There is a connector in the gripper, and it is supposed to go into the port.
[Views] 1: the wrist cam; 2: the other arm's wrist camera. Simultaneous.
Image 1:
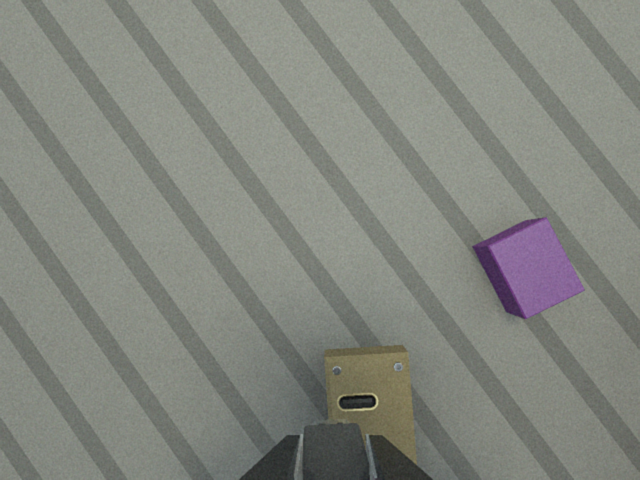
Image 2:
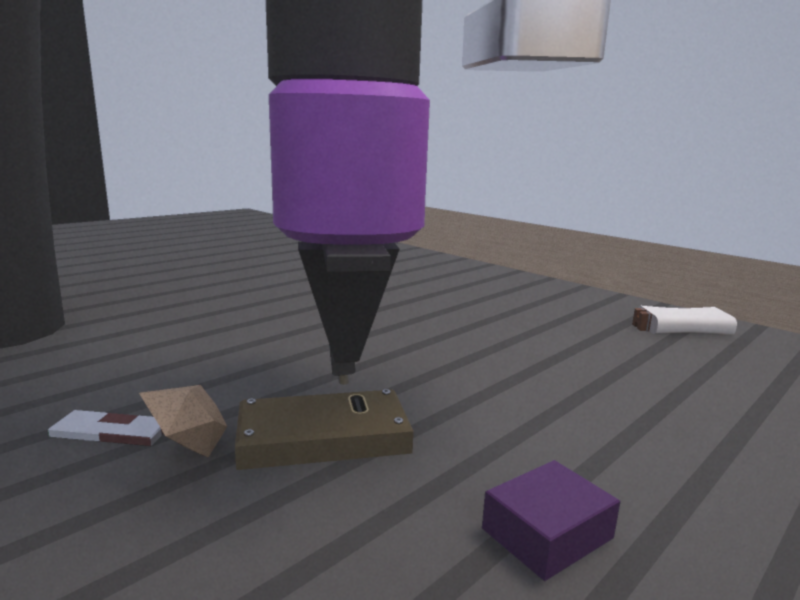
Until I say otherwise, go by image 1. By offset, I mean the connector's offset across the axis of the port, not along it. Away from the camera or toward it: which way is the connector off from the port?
away
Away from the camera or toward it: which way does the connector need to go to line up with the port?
toward
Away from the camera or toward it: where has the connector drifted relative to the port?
Away from it
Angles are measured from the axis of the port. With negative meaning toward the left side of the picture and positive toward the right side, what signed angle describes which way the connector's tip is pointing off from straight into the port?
-4°
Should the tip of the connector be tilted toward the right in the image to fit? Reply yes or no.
yes
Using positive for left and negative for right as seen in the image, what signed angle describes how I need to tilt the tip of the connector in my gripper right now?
-4°
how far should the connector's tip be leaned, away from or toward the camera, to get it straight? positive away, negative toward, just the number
+5°
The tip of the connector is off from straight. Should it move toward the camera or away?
away
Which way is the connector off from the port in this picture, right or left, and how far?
Left, 12.8 mm
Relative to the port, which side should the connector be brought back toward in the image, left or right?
Right
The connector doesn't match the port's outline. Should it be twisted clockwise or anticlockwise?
anticlockwise
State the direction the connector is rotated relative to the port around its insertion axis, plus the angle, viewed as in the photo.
clockwise, 3°
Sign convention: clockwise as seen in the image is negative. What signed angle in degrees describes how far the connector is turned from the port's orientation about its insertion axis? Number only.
-3
